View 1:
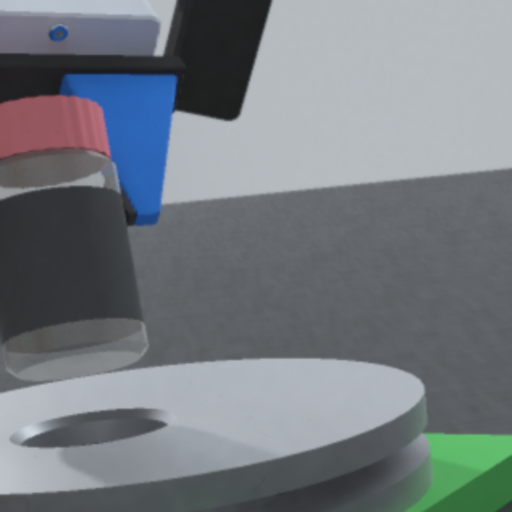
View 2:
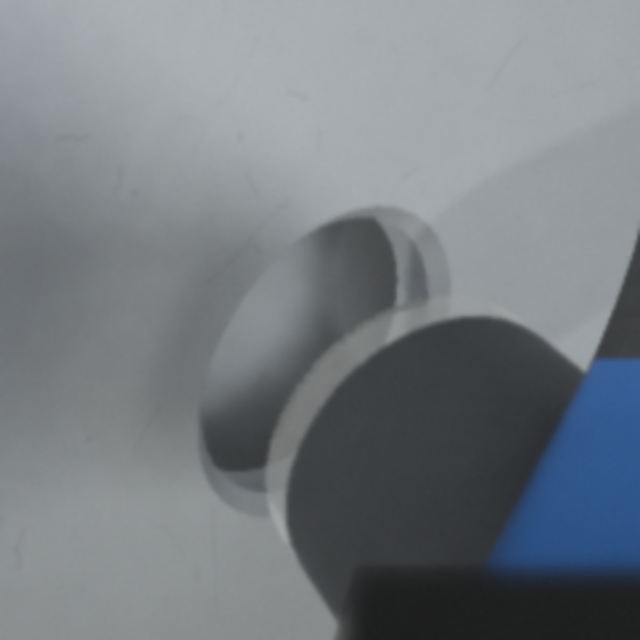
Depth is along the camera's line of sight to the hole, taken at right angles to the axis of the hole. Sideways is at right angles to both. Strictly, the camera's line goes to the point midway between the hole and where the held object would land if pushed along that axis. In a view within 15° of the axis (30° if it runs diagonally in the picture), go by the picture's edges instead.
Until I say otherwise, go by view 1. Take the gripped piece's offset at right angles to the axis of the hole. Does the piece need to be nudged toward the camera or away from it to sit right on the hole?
Toward it

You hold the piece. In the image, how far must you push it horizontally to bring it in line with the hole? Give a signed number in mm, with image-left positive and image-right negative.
-1.2 mm

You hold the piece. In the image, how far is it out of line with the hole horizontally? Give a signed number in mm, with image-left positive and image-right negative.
+1.2 mm

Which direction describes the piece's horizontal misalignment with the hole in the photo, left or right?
Left

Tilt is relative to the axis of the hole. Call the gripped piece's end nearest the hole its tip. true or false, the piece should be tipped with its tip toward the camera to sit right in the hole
false

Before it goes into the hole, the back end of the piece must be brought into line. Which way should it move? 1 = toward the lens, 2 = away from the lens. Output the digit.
1

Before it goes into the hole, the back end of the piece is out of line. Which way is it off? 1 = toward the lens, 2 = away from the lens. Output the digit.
2

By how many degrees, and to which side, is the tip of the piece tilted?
2° to the right

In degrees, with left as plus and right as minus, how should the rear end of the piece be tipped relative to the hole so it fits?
-2°

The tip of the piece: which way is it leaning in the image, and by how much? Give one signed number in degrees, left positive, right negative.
-2°
